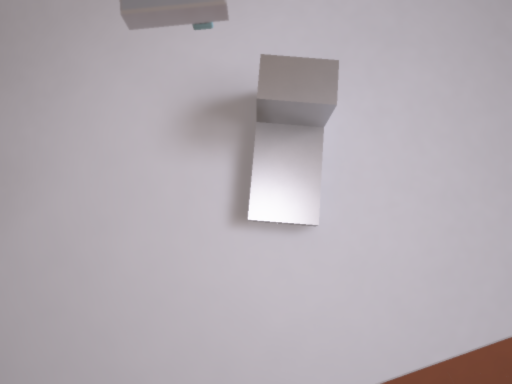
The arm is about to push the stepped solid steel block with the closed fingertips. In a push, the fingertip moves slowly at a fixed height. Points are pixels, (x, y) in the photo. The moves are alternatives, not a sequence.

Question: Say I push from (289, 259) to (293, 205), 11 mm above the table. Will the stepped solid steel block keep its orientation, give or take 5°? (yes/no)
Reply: yes

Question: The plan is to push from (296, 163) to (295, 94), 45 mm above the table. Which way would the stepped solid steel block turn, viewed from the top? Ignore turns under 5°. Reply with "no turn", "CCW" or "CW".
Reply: no turn

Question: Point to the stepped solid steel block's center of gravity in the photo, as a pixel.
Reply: (290, 126)
